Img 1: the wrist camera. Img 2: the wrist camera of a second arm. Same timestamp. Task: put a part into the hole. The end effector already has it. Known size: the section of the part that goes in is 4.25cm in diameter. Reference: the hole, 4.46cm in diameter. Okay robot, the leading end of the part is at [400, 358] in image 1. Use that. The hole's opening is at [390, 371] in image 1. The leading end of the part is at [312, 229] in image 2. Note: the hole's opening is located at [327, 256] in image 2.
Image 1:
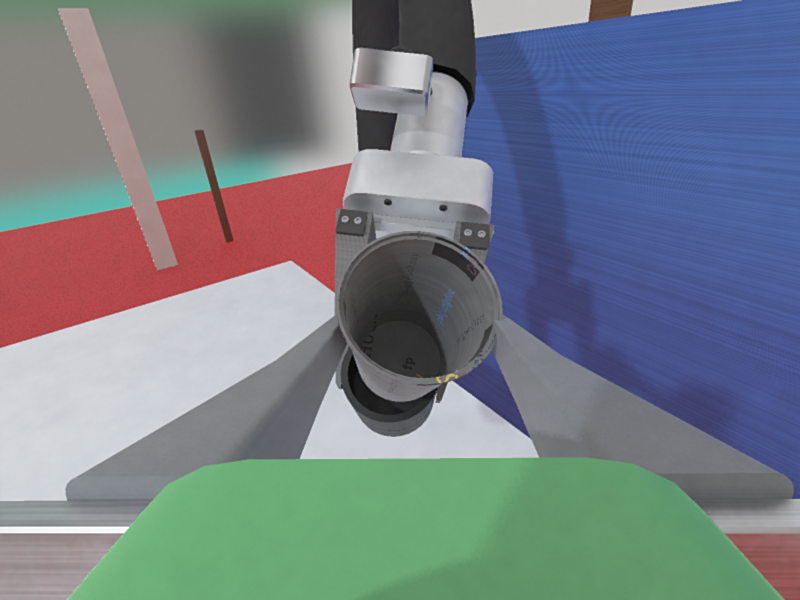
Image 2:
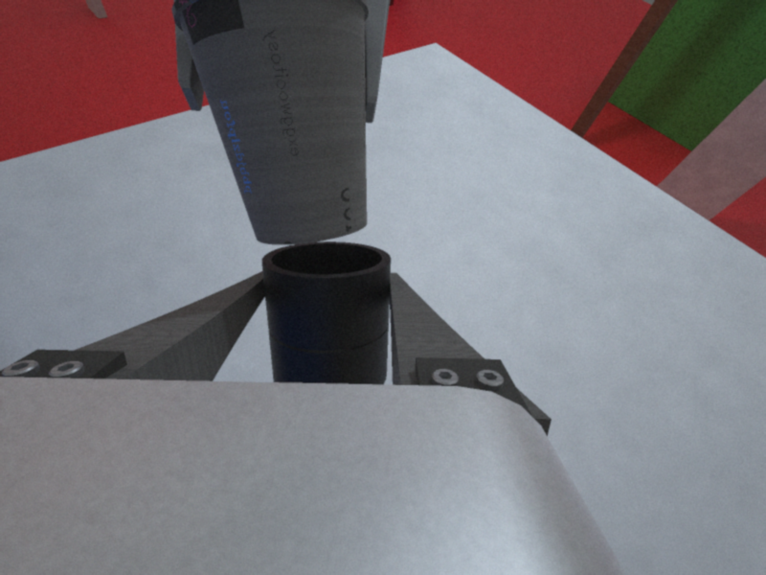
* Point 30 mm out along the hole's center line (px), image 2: [325, 181]
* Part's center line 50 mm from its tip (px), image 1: [413, 321]
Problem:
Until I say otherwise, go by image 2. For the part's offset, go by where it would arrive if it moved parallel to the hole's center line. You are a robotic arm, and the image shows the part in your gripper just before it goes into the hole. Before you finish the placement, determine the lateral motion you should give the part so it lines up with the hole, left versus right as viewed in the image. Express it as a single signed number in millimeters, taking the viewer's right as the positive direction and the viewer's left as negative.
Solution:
+6 mm
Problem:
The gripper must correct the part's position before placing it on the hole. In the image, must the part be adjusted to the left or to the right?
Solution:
To the right
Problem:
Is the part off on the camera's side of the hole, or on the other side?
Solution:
the camera's side
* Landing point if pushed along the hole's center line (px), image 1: [400, 365]
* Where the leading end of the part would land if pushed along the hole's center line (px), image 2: [314, 259]
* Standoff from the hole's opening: 12 mm
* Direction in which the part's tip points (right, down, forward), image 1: [-0.10, 0.42, 0.90]
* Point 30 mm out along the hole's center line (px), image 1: [387, 354]
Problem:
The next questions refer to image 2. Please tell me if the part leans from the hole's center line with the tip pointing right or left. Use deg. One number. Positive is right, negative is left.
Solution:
7
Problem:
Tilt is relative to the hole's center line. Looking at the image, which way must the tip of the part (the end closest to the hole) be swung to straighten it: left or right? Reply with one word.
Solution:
left
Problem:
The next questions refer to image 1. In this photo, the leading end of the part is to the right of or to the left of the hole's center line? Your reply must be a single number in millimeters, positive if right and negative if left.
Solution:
6
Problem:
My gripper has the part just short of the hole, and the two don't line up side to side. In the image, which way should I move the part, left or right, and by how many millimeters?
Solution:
Left, 6 mm
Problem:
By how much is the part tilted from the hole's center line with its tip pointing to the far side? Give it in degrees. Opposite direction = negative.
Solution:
1
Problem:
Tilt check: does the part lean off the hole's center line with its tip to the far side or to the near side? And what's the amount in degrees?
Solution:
Far side, 1 deg
